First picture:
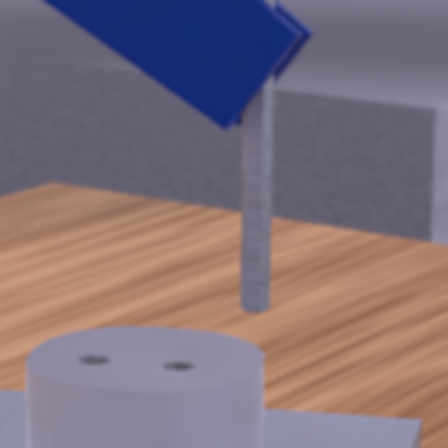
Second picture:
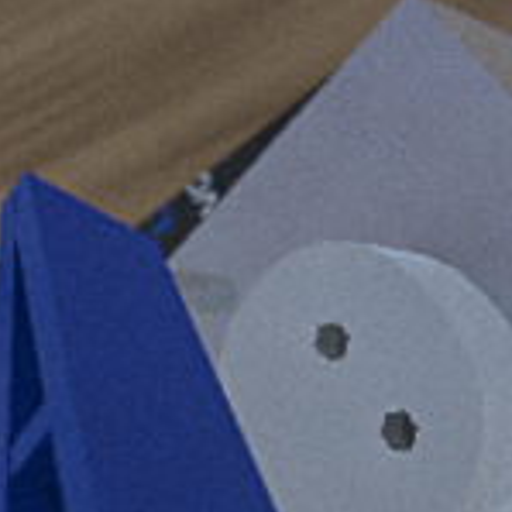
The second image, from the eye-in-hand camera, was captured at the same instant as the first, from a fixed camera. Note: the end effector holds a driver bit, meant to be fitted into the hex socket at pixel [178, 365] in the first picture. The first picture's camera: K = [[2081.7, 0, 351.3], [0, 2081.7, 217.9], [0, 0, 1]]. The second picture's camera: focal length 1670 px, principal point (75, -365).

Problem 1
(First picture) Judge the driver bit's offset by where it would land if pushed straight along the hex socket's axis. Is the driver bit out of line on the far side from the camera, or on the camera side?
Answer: On the far side from the camera, 1.6 mm.

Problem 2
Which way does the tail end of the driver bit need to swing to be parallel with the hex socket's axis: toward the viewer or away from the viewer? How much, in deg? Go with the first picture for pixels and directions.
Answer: 0 degrees

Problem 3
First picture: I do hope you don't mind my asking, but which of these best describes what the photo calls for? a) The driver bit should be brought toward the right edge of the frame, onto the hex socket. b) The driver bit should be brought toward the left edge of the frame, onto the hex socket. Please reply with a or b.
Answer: b

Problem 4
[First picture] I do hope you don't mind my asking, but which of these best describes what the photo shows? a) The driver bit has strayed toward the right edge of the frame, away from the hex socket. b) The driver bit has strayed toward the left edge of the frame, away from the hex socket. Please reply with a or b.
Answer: a

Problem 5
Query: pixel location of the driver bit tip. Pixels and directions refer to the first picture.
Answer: (254, 309)

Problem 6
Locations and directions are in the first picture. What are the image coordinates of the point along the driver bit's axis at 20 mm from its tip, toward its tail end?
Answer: (257, 120)

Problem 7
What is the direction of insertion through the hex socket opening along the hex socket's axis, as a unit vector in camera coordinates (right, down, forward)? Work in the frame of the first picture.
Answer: [-0.03, 0.97, 0.22]

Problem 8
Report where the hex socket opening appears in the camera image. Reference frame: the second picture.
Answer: (331, 341)

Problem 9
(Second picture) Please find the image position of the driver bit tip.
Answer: (224, 295)

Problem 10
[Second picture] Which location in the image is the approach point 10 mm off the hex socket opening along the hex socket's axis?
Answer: (273, 336)

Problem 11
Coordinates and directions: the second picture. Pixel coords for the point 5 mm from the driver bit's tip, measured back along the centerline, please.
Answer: (193, 291)

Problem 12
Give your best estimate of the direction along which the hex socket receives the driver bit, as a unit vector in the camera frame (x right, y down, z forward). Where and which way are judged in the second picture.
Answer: [0.58, 0.35, 0.73]

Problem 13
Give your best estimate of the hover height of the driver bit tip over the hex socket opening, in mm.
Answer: 5.6 mm

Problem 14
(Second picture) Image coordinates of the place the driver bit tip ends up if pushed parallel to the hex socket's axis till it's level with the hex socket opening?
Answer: (256, 299)

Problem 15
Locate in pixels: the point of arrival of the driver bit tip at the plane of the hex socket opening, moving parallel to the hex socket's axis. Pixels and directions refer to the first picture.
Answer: (254, 361)

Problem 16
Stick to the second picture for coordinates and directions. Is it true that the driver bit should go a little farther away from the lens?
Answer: No

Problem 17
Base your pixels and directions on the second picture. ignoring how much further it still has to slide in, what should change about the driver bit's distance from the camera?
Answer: make it closer
